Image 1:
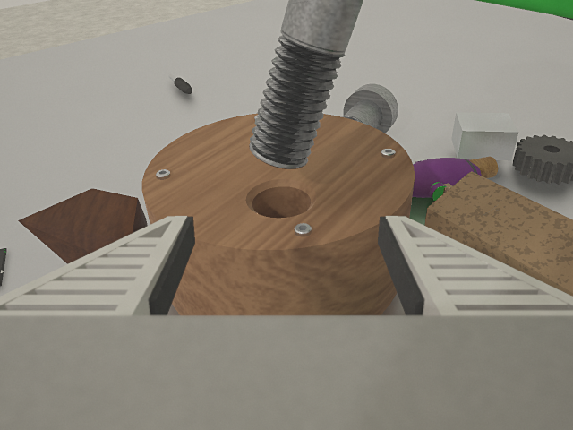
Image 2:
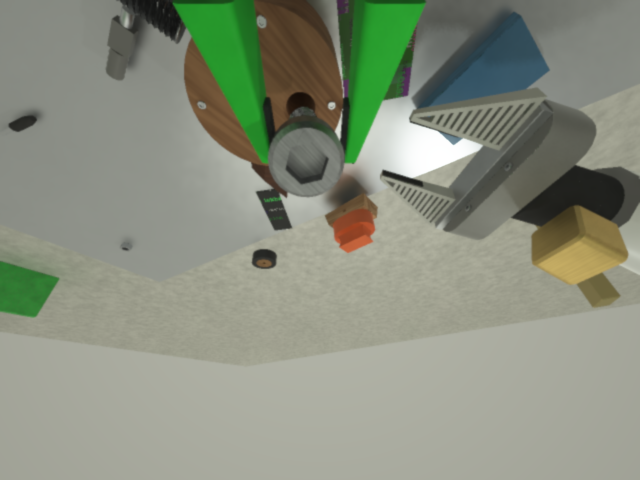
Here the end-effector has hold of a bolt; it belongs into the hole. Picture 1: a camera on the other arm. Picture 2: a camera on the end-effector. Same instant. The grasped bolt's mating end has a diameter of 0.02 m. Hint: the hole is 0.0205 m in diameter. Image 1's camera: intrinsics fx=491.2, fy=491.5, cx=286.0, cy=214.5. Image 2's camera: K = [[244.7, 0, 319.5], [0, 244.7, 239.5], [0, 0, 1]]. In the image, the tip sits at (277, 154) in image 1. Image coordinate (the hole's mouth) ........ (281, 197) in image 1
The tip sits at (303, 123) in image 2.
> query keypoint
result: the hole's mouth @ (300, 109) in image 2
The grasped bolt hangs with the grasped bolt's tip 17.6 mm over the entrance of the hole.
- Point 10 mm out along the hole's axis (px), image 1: (279, 172)
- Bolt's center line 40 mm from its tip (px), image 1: (316, 30)
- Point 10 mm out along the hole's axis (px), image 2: (300, 116)
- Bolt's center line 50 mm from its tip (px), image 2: (305, 145)
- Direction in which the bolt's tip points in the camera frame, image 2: [-0.07, -0.59, 0.80]
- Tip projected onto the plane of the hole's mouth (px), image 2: (303, 110)
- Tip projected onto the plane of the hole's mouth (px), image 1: (280, 200)
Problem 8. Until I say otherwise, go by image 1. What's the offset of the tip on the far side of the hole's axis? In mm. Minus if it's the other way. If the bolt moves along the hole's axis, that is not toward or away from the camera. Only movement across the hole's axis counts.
-1.8
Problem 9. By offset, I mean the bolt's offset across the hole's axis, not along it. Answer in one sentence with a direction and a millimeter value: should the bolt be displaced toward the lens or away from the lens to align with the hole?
It should be displaced 1.8 mm away from the lens.
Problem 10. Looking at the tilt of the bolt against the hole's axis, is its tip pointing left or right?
Left
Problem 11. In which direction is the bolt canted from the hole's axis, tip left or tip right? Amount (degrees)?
Left, 19 degrees
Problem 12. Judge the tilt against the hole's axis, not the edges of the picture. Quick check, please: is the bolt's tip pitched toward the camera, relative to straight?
Yes
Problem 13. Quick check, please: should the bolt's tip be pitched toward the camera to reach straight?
No
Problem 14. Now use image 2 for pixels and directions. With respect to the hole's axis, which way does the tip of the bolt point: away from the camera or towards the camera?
Away
